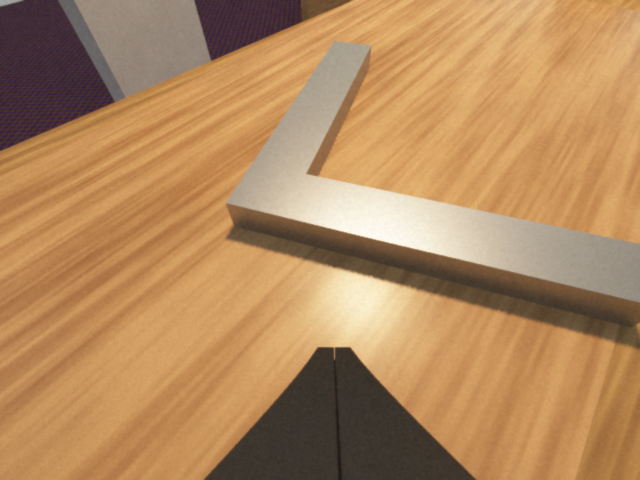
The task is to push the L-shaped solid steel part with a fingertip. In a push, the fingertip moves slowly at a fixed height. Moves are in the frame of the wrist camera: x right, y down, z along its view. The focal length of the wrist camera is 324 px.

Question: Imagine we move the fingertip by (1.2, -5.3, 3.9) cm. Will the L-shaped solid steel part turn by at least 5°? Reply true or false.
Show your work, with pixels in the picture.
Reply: The push goes from (333, 359) to (357, 210).
In the picture, it goes mostly up.
The center of mass is at (365, 164).
The push's line passes through the center of mass.
Pushing up, through the center of mass, slides it with almost no turn.
Answer: false

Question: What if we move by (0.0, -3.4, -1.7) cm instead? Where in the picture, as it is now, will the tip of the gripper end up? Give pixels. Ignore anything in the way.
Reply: (336, 261)
